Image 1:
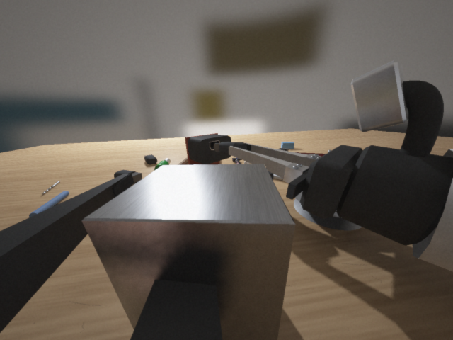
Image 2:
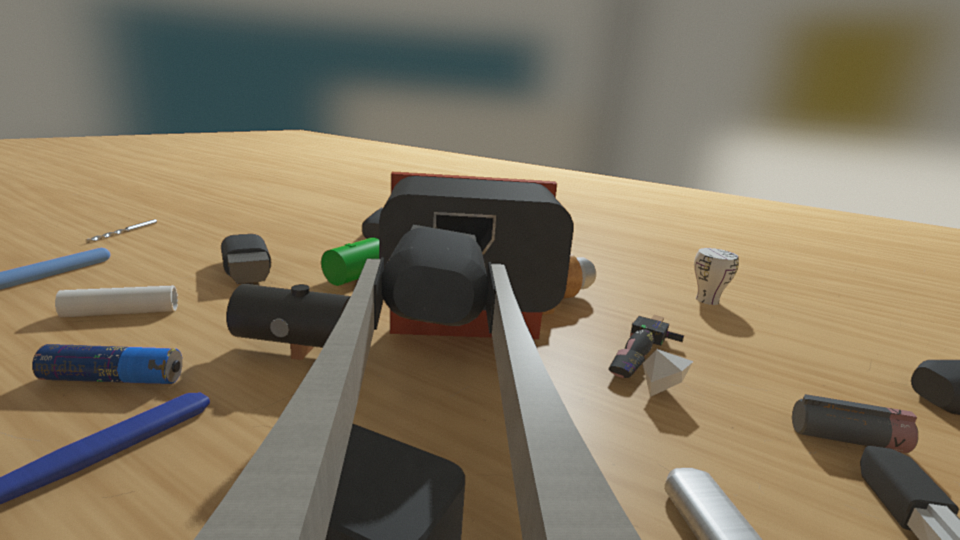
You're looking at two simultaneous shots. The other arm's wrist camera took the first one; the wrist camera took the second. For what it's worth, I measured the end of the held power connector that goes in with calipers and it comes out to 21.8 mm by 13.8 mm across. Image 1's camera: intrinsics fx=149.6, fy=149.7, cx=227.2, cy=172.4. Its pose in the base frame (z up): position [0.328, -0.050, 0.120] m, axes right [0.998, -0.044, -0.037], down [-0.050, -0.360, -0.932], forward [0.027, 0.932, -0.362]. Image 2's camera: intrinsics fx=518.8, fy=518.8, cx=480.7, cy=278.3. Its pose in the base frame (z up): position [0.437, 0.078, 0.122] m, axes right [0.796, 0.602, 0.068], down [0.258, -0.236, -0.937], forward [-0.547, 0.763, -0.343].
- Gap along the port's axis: 22.7 mm
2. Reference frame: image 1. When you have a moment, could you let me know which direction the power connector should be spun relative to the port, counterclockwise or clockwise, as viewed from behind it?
Counterclockwise
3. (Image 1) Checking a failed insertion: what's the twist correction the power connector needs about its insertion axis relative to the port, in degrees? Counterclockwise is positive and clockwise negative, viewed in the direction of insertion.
6.8°
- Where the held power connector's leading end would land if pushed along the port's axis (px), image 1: (211, 145)
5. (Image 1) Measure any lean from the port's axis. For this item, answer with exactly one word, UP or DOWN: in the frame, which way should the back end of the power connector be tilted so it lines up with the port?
DOWN
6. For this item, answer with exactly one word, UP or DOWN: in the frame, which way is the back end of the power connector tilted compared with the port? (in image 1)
UP
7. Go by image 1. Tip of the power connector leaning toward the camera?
No
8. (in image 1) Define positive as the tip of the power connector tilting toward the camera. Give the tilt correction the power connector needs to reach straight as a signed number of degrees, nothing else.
2.5
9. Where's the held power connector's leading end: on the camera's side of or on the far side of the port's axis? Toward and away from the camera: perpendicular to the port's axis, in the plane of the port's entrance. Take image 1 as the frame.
Camera's side
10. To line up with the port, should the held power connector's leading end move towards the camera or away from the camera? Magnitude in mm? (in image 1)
Away, 8.3 mm
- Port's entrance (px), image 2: (464, 233)
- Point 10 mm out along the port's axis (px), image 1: (218, 145)
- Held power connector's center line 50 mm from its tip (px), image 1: (239, 148)
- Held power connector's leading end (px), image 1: (218, 147)
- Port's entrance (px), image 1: (214, 145)
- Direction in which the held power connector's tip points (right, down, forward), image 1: [-0.66, -0.16, 0.74]
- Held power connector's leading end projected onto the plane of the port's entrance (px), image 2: (442, 232)
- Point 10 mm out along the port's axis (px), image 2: (464, 240)
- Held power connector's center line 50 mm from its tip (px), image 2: (435, 287)
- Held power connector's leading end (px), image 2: (441, 248)
